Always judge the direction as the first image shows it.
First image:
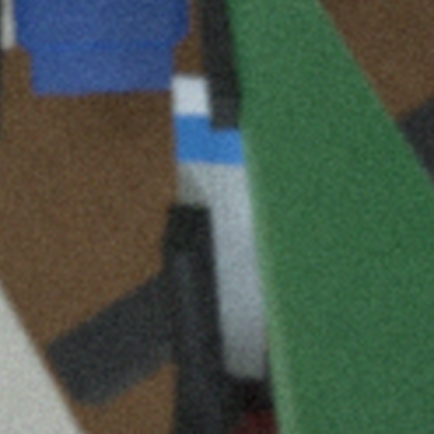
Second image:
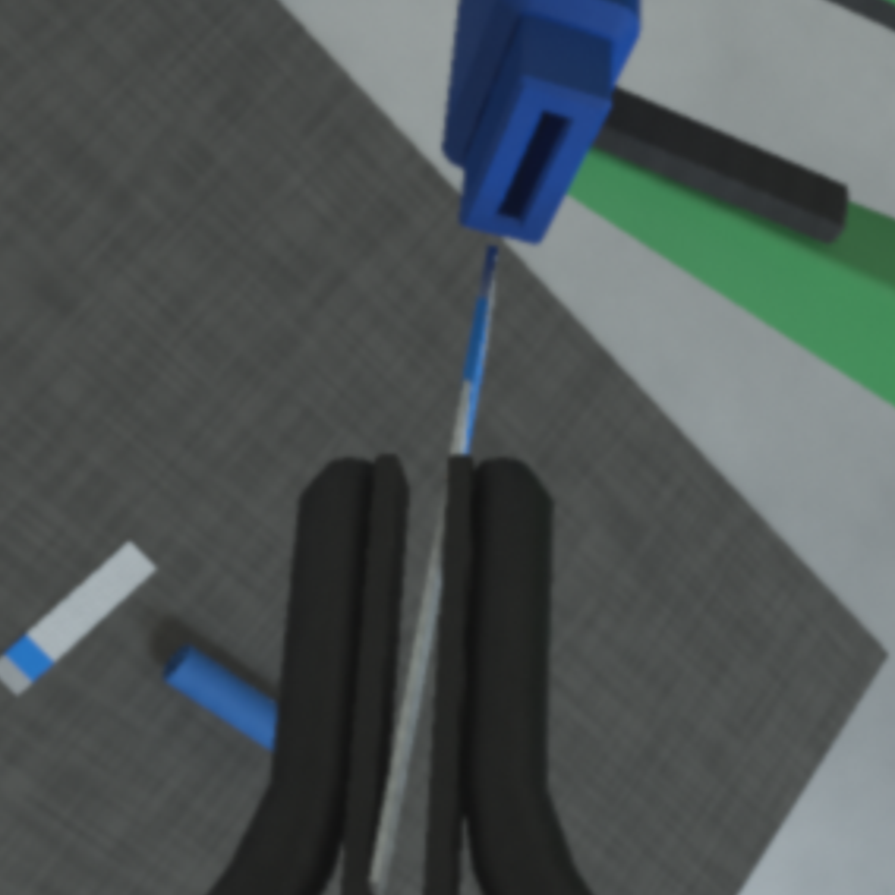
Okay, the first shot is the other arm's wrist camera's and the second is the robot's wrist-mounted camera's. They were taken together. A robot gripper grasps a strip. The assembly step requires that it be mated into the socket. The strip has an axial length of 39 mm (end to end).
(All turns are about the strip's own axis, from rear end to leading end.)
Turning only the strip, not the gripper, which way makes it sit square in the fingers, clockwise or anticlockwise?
Clockwise

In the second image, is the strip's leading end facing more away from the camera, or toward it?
Away

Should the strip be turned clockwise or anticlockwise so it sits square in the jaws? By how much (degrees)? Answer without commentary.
Clockwise, 8°
